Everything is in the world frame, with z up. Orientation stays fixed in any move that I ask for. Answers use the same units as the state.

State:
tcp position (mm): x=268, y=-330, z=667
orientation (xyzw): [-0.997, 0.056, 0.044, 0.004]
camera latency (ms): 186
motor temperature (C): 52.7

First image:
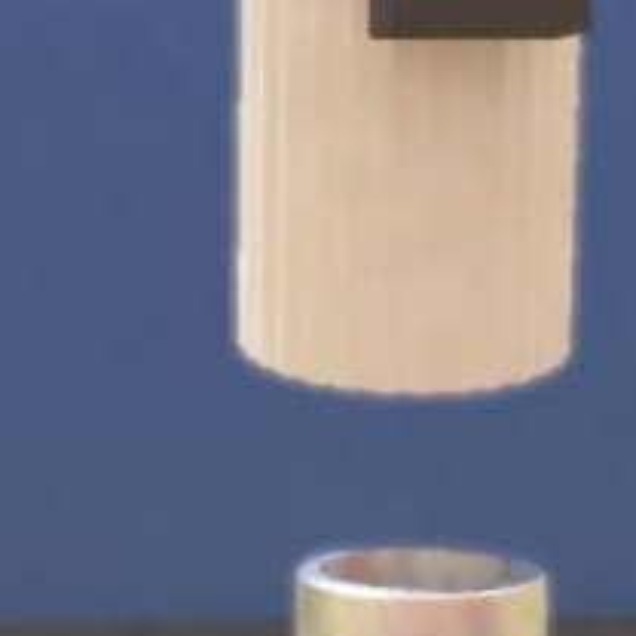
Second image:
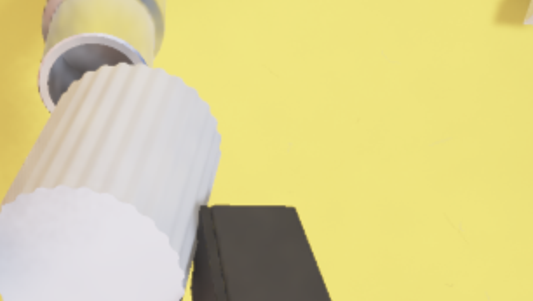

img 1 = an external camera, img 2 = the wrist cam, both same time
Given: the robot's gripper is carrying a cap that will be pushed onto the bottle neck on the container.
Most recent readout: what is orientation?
[-0.997, 0.056, 0.044, 0.004]
